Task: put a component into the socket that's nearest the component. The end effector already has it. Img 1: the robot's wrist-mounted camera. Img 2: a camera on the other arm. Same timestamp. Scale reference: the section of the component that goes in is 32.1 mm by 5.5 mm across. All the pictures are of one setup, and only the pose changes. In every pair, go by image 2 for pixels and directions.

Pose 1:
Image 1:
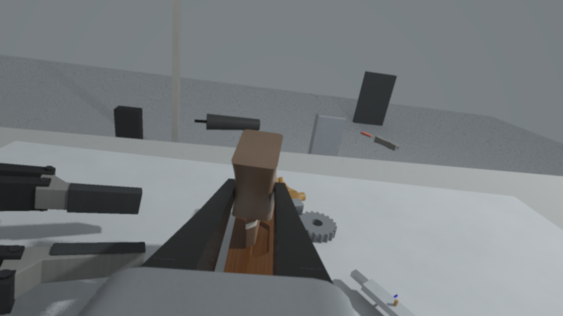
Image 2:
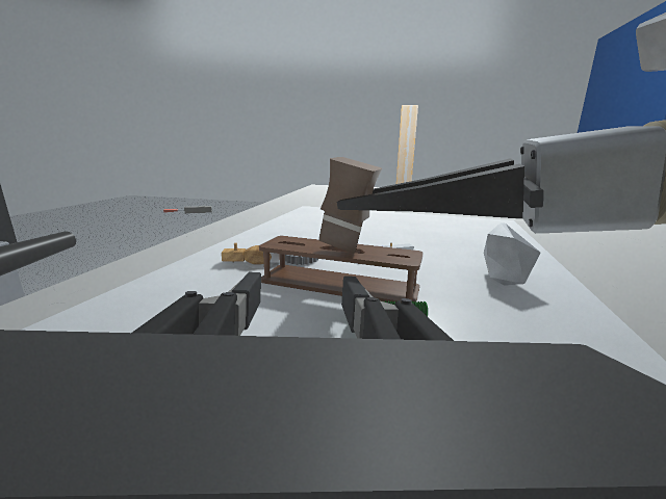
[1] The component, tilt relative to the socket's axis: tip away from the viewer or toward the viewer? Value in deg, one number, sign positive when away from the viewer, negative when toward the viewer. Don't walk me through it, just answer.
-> 7
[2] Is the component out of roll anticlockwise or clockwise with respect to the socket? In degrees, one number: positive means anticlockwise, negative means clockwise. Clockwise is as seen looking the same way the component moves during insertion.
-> -5
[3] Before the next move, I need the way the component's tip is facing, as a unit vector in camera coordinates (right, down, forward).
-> [-0.20, 0.89, 0.41]
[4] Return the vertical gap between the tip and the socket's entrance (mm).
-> 4 mm

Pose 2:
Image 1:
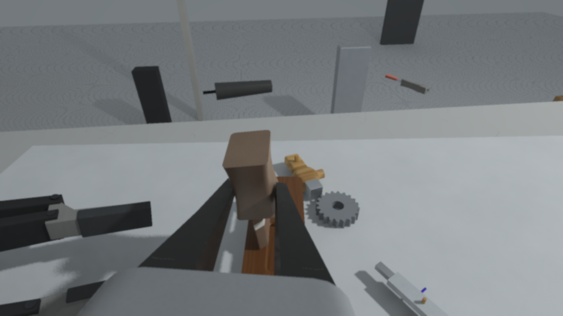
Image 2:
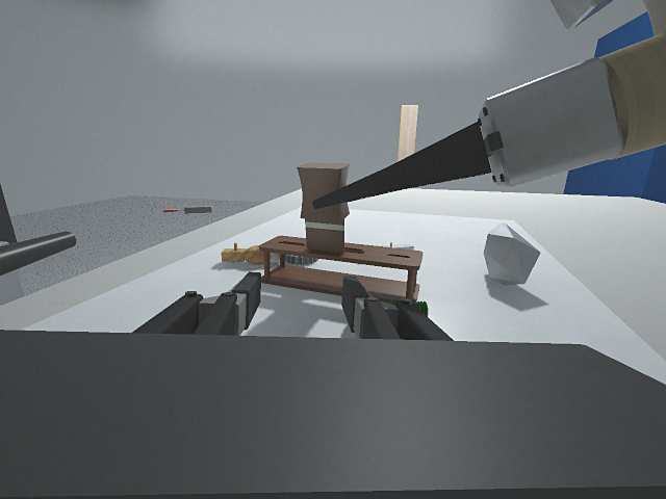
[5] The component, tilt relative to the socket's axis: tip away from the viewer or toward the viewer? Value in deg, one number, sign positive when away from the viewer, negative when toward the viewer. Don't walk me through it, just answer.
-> 6
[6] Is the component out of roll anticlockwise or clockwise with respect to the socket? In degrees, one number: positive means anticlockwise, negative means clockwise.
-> 0
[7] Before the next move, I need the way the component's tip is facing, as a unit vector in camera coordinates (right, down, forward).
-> [0.02, 0.92, 0.40]
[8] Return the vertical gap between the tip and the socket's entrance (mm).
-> 0 mm

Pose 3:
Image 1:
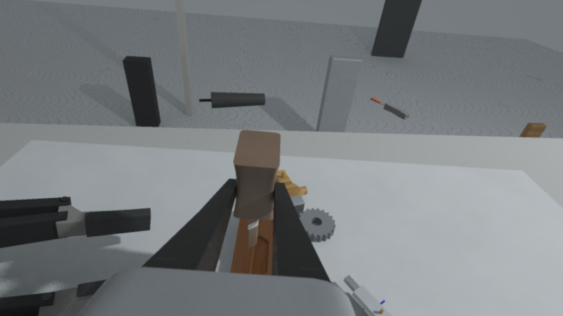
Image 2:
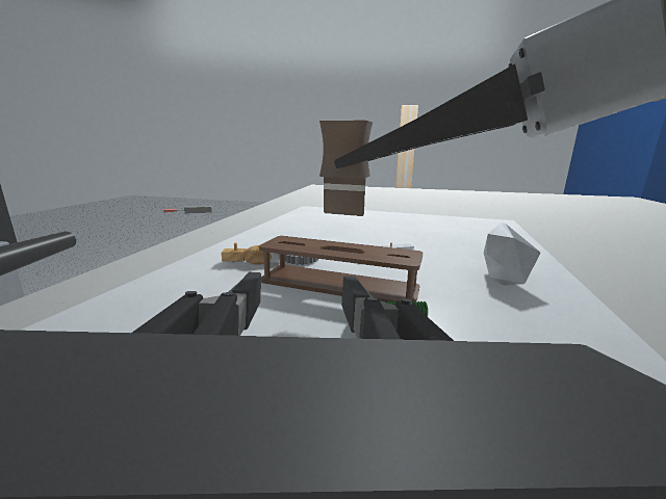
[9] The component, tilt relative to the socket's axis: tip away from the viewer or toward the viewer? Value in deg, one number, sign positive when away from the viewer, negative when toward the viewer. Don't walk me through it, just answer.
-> 0
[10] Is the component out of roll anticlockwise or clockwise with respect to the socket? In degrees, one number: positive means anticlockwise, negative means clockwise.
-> 0
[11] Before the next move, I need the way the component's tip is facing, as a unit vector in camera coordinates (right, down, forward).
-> [-0.01, 0.95, 0.30]
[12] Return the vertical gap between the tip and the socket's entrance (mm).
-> 30 mm
